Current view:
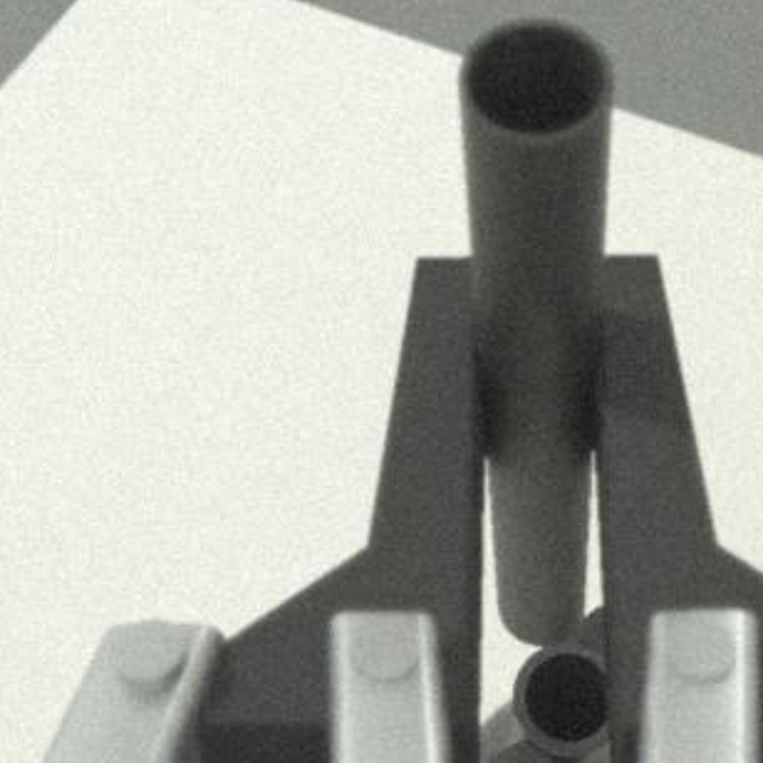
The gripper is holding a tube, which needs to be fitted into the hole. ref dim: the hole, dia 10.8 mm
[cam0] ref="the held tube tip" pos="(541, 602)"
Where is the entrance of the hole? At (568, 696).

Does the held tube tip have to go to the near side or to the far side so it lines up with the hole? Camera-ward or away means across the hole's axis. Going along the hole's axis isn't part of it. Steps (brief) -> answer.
Tip at (541, 602), hole at (568, 696)
Gap along the axis ≈ 28.1 mm
Pushed straight in, it lands at (542, 678)
Its miss has a component of 18.3 px to the far side
Scale that way ≈ 8.15 px/mm
Offset = 18.3 / 8.15 = 2.2 mm
So: Near side
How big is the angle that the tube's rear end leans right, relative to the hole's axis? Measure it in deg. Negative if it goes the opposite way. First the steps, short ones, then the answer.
Tip at (541, 602)
50 mm back along its center line: (539, 404)
If it were straight, that would be at (537, 407)
The difference has a component of 1.2 px right
At about 11.67 px/mm, that's 1.2 / 11.67 = 0.1 mm
Its rear end leans asin(0.1 / 50) = 0° that way
So: 0
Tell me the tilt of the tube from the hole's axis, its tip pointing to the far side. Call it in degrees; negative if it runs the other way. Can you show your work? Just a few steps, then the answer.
If it were straight, the tube would be seen about 19° from end-on
It's seen about 19° from end-on
Its rear end leans 19 - 19 = 0°
So: 0
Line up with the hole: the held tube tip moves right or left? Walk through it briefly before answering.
Tip at (541, 602), hole at (568, 696)
Gap along the axis ≈ 28.1 mm
Pushed straight in, it lands at (542, 678)
Its miss has a component of 26.2 px left
Scale that way ≈ 8.04 px/mm
Offset = 26.2 / 8.04 = 3.3 mm
So: Right
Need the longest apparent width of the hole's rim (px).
89
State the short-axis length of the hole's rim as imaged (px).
86
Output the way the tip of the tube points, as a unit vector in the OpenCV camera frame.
[0.04, 0.58, 0.82]
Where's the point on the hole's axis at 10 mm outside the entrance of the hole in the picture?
(569, 672)
